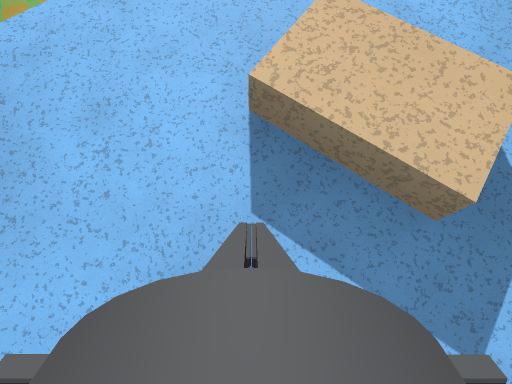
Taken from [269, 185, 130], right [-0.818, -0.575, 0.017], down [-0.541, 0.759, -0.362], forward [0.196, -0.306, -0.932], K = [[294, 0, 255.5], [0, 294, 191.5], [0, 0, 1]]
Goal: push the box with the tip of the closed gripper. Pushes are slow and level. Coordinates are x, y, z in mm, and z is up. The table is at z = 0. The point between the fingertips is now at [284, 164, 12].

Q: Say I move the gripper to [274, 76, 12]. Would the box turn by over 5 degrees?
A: No.

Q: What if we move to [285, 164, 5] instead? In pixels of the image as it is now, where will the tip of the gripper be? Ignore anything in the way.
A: [248, 238]

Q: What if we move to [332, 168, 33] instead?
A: [137, 157]

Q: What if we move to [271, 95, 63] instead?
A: [415, 43]

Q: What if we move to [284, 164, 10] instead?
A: [250, 237]

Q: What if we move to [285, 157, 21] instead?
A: [260, 215]
